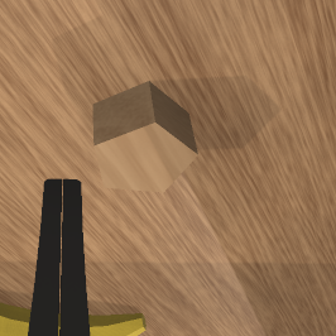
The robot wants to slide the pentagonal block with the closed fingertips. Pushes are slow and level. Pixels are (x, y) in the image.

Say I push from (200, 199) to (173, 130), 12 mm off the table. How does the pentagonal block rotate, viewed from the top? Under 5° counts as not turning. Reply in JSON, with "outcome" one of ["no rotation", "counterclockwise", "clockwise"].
{"outcome": "counterclockwise"}
